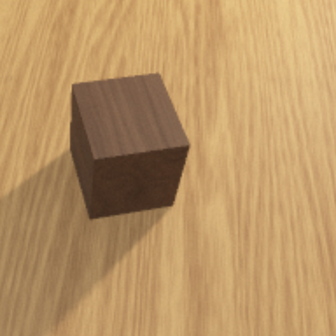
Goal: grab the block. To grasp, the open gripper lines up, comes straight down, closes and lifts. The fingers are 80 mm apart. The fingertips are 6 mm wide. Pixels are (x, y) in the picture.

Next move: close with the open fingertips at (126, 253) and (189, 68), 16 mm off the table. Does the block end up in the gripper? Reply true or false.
false
